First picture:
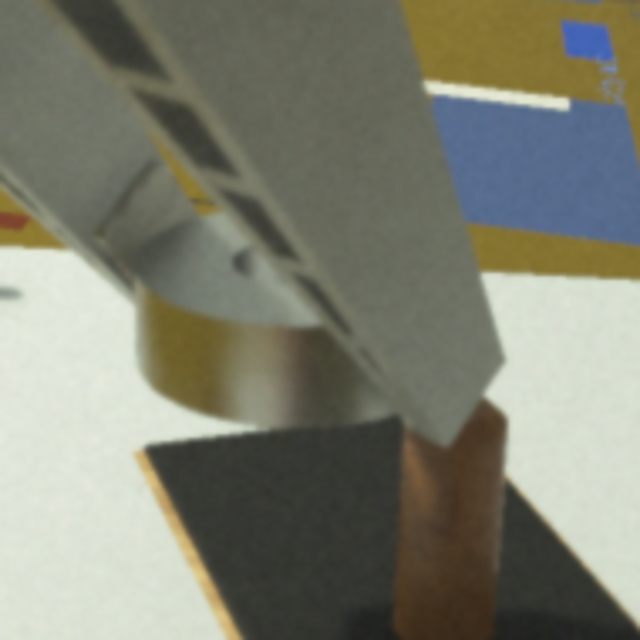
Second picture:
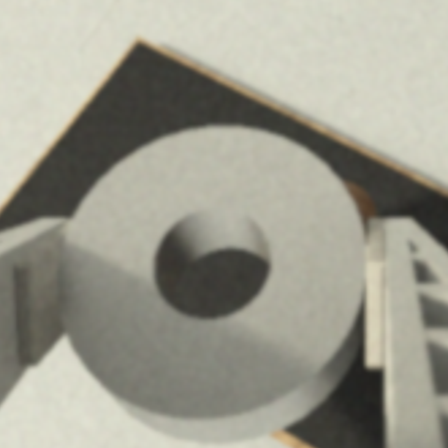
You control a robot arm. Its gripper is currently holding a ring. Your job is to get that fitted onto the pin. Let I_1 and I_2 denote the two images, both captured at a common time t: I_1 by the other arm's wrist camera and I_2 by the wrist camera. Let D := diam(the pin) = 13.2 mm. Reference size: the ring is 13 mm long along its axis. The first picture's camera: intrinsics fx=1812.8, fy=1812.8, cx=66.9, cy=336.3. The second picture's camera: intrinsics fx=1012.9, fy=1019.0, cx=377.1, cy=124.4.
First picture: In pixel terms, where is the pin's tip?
[457, 405]

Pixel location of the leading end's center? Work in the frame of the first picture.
[291, 359]

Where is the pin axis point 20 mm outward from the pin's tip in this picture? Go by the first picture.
[467, 260]

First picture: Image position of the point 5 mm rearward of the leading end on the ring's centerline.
[292, 323]

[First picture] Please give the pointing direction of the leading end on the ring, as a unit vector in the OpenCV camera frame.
[0.04, 0.91, 0.41]

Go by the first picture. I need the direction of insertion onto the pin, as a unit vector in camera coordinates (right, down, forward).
[0.03, 0.91, 0.42]

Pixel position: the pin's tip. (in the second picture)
[333, 213]

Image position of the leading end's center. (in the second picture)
[227, 298]

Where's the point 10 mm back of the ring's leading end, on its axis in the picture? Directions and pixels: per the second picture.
[216, 271]

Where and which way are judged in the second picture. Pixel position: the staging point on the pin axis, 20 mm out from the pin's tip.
[327, 151]

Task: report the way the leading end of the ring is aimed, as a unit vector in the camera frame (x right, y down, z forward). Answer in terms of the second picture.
[0.01, 0.49, 0.87]

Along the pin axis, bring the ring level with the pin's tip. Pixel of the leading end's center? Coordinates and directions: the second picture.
[233, 315]

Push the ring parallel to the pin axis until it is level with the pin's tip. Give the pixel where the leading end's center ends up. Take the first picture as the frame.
[290, 408]

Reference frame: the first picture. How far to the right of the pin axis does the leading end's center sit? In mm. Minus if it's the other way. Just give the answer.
-21.1

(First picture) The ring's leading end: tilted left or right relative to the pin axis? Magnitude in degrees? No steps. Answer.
0°
